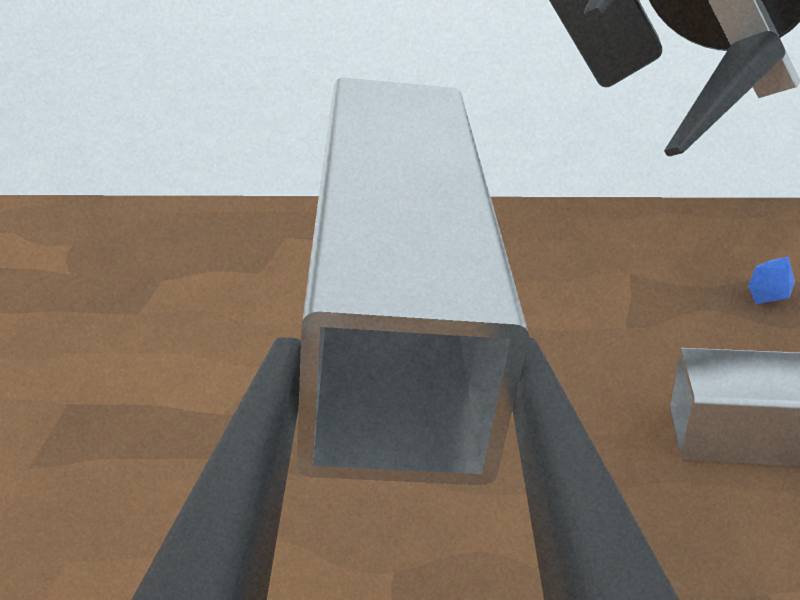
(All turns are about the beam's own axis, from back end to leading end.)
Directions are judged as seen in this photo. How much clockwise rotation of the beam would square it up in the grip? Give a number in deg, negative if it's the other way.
-6
